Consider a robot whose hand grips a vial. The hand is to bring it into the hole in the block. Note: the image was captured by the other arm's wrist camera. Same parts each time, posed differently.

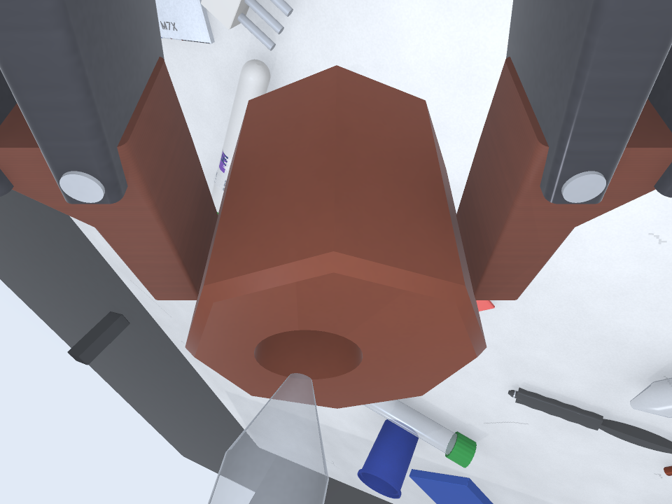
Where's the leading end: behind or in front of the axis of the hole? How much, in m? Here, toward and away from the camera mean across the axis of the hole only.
behind, 0.0022 m
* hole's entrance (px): (308, 357)

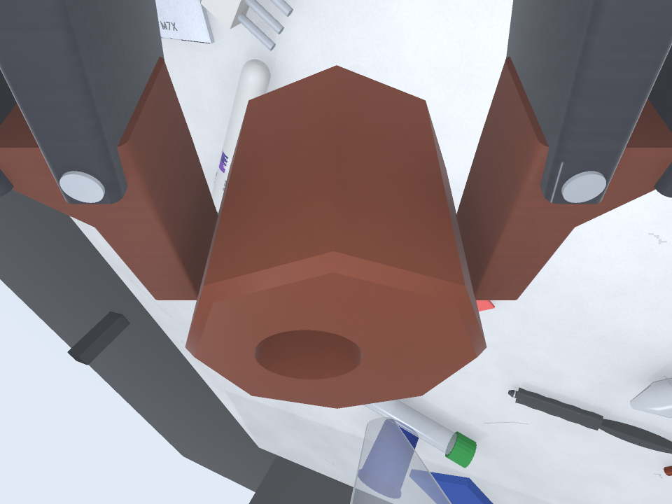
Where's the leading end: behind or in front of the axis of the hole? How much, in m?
in front, 0.0036 m
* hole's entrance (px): (308, 357)
